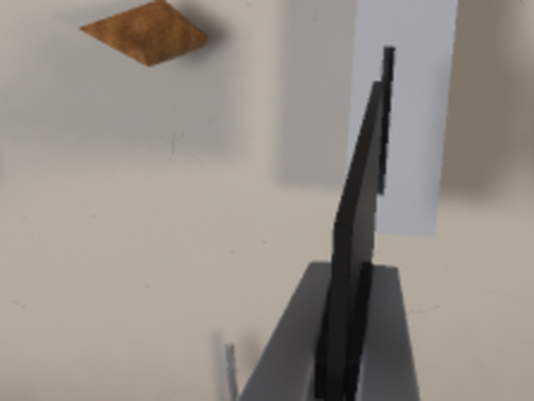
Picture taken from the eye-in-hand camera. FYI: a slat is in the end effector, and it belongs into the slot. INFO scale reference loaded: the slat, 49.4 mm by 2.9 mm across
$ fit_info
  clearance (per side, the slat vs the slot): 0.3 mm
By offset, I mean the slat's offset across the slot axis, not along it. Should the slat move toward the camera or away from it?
toward
